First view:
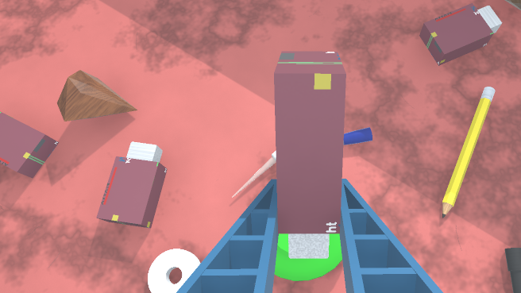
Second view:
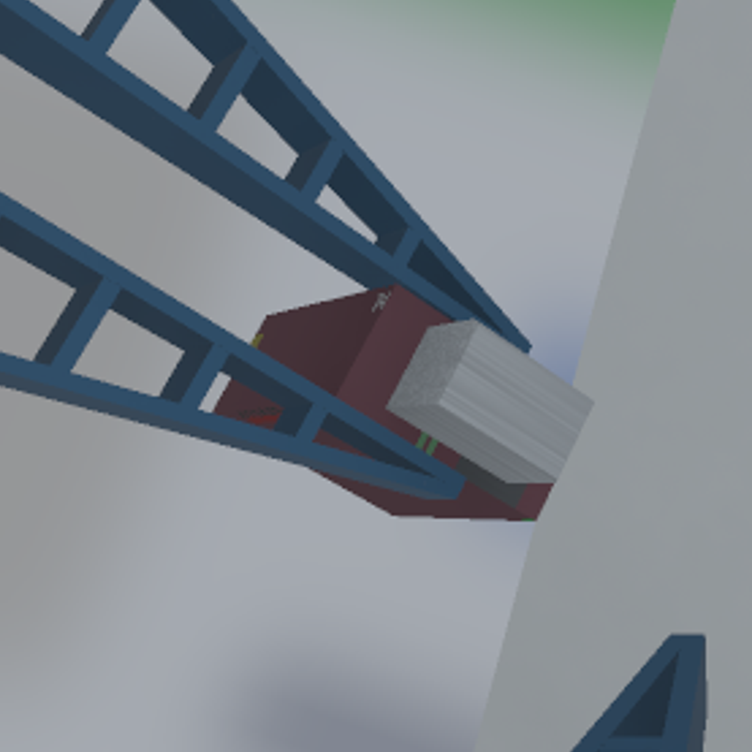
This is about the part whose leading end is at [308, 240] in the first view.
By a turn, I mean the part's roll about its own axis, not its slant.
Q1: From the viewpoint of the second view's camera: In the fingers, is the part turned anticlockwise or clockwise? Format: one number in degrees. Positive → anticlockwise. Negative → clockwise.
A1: 0.0
